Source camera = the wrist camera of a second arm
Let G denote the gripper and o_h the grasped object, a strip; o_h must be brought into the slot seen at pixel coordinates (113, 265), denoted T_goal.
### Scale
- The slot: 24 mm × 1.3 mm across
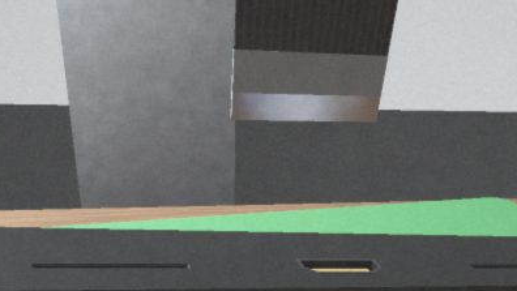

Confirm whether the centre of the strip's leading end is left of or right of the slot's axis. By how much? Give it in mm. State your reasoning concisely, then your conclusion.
Leading end at (305, 119), slot at (113, 265)
Gap along the axis ≈ 25.0 mm
Pushed straight in, it lands at (286, 268)
Its miss has a component of 172.7 px right
Scale that way ≈ 6.02 px/mm
Offset = 172.7 / 6.02 = 28.7 mm
So: 28.7 mm right
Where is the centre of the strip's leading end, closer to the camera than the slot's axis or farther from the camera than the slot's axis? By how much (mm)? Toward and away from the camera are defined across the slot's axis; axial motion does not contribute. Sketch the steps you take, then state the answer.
Leading end at (305, 119), slot at (113, 265)
Gap along the axis ≈ 25.0 mm
Pushed straight in, it lands at (286, 268)
Its miss has a component of 11.9 px farther from the camera
Scale that way ≈ 2.41 px/mm
Offset = 11.9 / 2.41 = 4.9 mm
So: 4.9 mm farther
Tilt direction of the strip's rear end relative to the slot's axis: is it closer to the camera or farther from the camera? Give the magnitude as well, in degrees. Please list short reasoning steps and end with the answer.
Leading end at (305, 119)
10 mm back along its center line: (313, 52)
If it were straight, that would be at (314, 49)
The difference has a component of 2.1 px closer to the camera
At about 1.24 px/mm, that's 2.1 / 1.24 = 1.7 mm
Its rear end leans asin(1.7 / 10) = 10° that way, so its leading end points farther from the camera
So: 10° closer
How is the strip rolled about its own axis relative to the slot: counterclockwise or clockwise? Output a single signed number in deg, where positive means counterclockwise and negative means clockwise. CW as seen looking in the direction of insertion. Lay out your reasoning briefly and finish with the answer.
Across its leading end, its midline runs from (232, 118) to (373, 120)
Matched to the slot, that would run from (233, 119) to (373, 120)
So it's rolled about 2° clockwise
So: -2
